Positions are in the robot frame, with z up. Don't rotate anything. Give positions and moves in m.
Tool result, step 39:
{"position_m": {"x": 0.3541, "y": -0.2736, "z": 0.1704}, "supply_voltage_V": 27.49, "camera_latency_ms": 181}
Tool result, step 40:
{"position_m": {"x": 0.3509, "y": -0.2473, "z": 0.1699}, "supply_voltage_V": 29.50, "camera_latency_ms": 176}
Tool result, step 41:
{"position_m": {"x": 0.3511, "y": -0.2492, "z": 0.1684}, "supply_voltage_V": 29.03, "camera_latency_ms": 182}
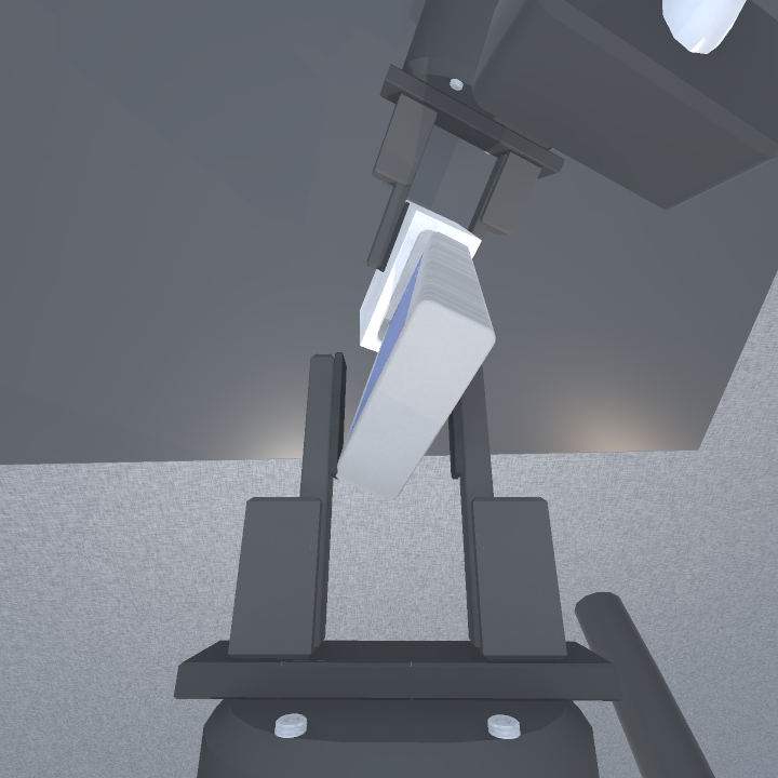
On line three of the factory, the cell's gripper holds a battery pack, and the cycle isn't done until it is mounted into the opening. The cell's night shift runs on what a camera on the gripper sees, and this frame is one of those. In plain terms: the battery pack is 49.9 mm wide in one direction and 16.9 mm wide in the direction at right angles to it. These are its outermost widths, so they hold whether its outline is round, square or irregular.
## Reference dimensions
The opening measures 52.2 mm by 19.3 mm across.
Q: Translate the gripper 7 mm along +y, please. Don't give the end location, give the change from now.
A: {"x": 0.0000, "y": 0.0070, "z": 0.0000}
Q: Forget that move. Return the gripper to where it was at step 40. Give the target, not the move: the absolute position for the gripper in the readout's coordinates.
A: {"x": 0.3509, "y": -0.2473, "z": 0.1699}
